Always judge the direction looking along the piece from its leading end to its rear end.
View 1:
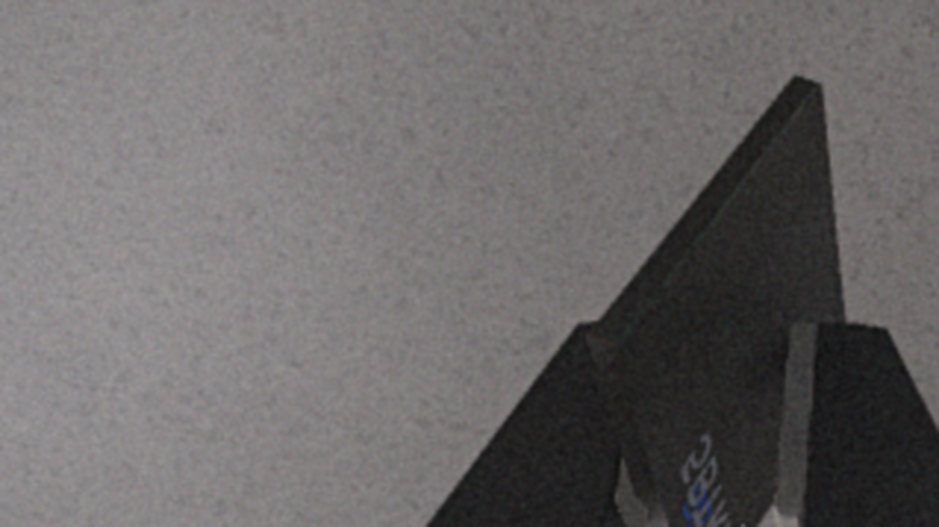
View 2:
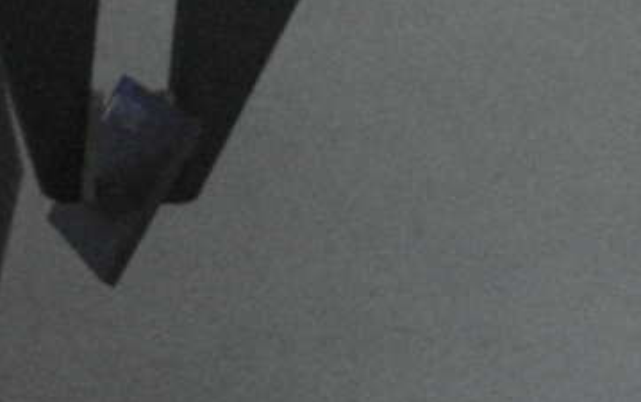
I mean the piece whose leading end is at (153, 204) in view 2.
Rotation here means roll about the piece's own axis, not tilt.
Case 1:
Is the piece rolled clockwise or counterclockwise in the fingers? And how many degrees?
clockwise, 24.8 degrees
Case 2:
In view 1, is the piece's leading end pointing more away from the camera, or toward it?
toward
